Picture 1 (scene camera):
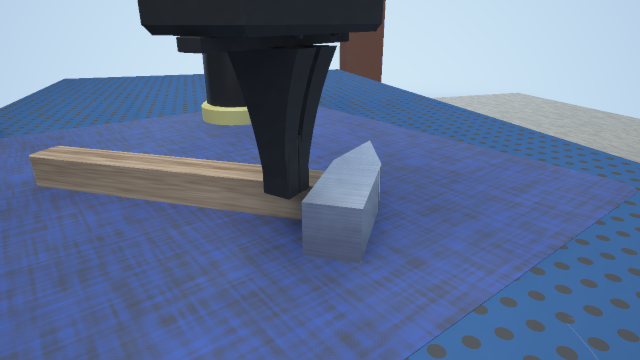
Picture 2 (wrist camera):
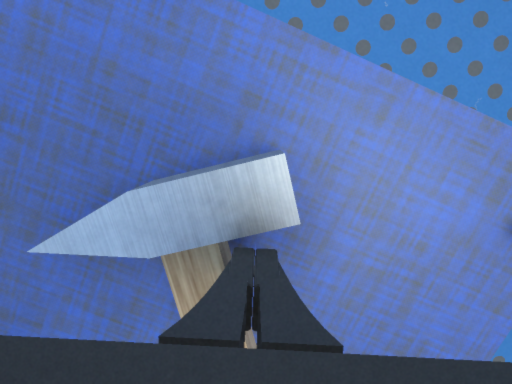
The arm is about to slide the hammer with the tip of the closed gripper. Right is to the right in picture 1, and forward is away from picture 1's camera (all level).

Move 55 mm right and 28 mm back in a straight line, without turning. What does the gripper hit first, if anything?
The hammer
